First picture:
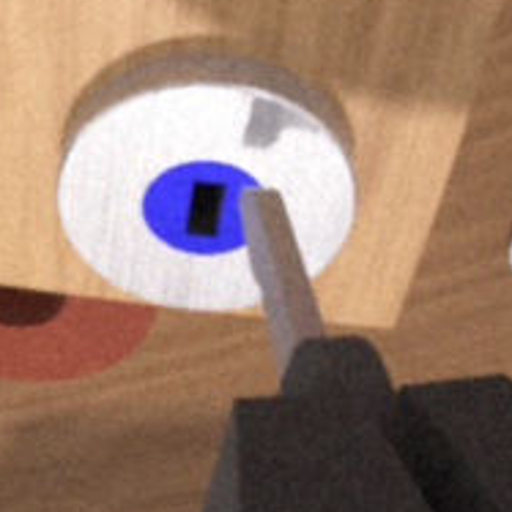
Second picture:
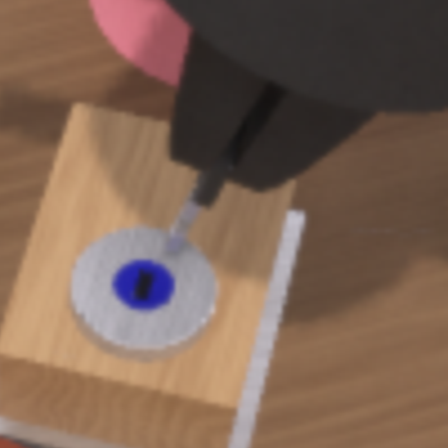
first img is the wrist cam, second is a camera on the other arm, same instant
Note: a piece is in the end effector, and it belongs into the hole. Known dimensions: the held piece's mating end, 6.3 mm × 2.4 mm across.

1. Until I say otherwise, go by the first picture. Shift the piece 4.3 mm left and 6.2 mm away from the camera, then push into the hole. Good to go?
Not yet. Swing the piece's tail end 12 degrees left, pivoting on its tip. Then make that move, and guide it straight in.
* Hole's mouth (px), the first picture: (205, 209)
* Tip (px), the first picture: (253, 194)
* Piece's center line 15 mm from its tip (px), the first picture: (291, 323)
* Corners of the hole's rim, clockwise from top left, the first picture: (193, 179), (227, 183), (217, 237), (184, 234)
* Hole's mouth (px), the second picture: (143, 285)
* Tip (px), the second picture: (171, 246)
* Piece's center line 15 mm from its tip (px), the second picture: (195, 200)
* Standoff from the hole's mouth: 4.9 mm
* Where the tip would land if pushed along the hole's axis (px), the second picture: (169, 262)
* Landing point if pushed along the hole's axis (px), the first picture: (253, 159)
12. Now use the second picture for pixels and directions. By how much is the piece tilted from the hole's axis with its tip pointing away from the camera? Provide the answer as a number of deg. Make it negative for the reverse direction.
1
